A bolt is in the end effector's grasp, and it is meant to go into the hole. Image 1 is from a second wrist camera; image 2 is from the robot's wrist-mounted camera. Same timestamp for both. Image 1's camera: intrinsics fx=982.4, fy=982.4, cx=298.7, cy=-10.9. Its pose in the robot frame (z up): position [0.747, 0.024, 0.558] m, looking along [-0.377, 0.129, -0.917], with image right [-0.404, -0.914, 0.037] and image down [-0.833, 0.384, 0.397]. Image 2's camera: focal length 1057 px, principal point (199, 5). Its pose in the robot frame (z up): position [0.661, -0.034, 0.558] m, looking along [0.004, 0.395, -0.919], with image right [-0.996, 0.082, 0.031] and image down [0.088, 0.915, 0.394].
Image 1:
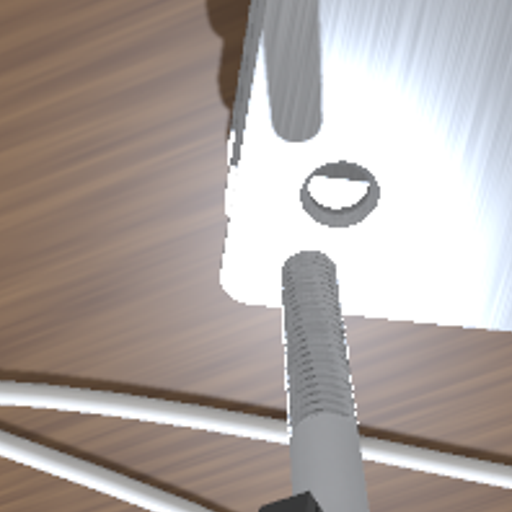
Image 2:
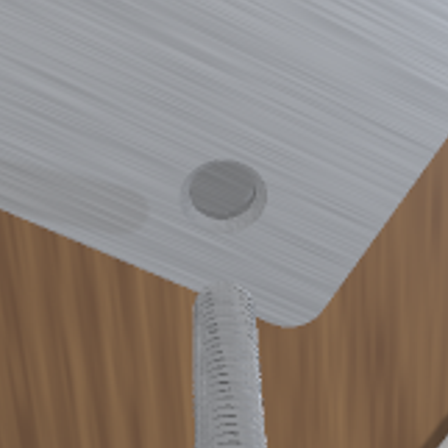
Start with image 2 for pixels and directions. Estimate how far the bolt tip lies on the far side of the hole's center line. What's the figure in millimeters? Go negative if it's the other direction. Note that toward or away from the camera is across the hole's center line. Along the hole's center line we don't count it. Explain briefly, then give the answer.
Image 2: tip at (224, 305), hole at (223, 197)
Image 1: tip at (308, 271), hole at (339, 194)
Let g be the gap along the axis, d the offset away from image 2's camera, and s the offset to the right in image 2
s ≈ -1.1 mm
In image 2 it looks 13.6 mm out along the axis: 0.55 g + 0.83 d + 0.01 s = 13.6
In image 1 it looks -5.7 mm across the axis (right is positive): -0.96 d + 0.29 s = -5.7
Solving: g = 16.3 mm, d = 5.6 mm
Answer: 5.6

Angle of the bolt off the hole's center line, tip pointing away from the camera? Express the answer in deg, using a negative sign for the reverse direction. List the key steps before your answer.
Tip at (224, 305)
20 mm back along its center line: (229, 419)
If it were straight, that would be at (233, 422)
The difference has a component of 3.4 px toward the camera
At about 6.85 px/mm, that's 3.4 / 6.85 = 0.5 mm
Its rear end leans asin(0.5 / 20) = 1° that way, so its tip points away from the camera
Answer: 1
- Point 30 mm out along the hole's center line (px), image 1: (357, 335)
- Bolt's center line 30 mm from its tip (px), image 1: (324, 444)
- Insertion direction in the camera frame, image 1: [-0.04, -0.40, 0.92]
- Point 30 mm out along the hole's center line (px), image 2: (236, 344)
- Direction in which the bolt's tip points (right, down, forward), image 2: [-0.01, -0.37, 0.93]
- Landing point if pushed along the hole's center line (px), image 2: (218, 231)
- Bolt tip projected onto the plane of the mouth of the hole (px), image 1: (303, 202)
